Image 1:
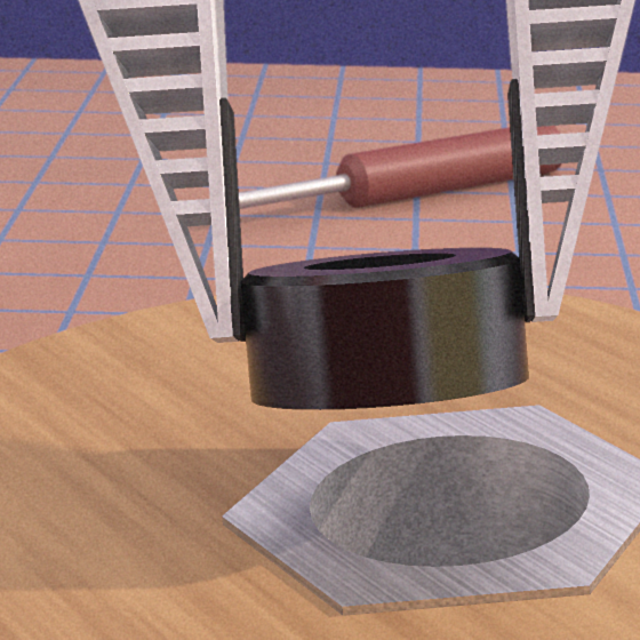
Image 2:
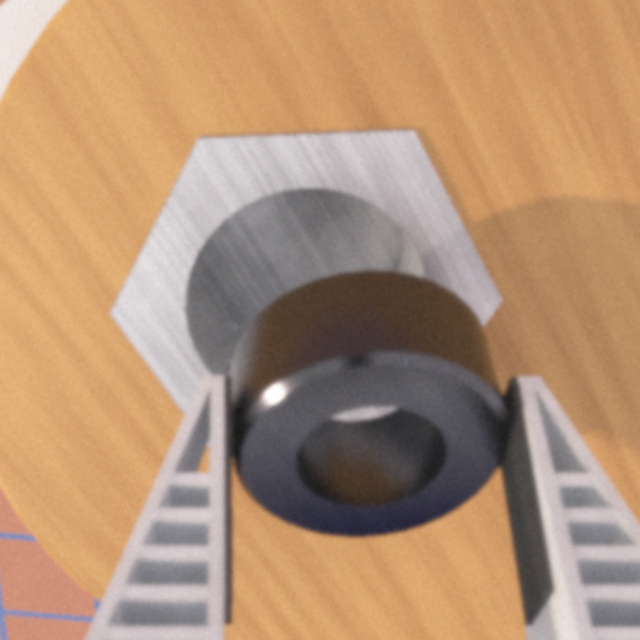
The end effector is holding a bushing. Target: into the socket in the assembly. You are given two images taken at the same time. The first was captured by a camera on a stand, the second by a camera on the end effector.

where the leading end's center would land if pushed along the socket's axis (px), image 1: (397, 488)
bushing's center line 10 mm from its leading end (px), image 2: (366, 430)
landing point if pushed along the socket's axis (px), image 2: (348, 328)
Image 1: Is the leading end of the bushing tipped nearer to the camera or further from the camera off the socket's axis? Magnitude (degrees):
17 deg nearer
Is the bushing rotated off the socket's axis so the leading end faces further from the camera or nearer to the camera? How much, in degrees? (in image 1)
17 deg nearer
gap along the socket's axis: 13.0 mm
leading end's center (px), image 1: (390, 387)
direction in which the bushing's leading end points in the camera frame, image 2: [-0.02, -0.76, 0.65]
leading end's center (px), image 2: (358, 372)
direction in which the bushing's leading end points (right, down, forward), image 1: [0.08, 0.99, 0.06]
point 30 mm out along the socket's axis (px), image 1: (434, 255)
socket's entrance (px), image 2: (305, 307)
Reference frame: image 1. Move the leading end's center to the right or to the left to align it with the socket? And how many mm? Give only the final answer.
6.0 mm right
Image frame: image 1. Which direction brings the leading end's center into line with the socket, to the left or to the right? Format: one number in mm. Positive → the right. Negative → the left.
6.0
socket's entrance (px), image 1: (449, 497)
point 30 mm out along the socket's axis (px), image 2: (322, 416)
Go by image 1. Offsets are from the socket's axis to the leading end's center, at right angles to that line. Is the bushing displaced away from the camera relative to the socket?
Yes
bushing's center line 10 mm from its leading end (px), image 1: (383, 300)
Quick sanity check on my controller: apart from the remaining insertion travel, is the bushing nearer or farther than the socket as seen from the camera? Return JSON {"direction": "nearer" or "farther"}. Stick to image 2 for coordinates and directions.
{"direction": "farther"}
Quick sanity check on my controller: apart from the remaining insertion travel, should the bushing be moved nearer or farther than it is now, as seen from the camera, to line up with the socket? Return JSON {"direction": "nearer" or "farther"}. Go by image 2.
{"direction": "nearer"}
